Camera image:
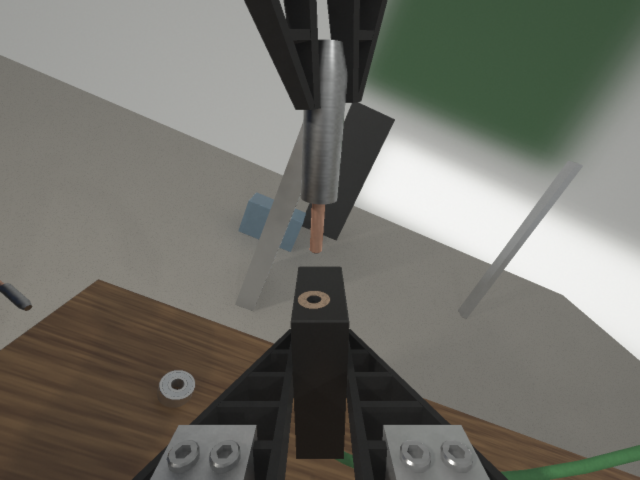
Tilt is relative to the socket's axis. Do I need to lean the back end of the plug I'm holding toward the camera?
No.

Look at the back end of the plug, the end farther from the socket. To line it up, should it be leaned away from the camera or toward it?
Away

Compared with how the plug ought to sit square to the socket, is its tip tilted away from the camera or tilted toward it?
Away from the camera

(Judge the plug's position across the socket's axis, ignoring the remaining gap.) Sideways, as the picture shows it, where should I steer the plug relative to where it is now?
Further left

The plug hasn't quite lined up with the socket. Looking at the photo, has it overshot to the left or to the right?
It has overshot to the right.

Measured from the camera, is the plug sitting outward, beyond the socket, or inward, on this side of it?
Outward

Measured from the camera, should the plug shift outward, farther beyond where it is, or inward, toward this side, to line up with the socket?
Inward

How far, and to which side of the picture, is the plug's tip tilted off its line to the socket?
3° to the left

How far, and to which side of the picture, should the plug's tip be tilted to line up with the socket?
3° to the right

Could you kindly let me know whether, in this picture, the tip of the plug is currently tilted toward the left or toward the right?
The tip is tilted toward the left.
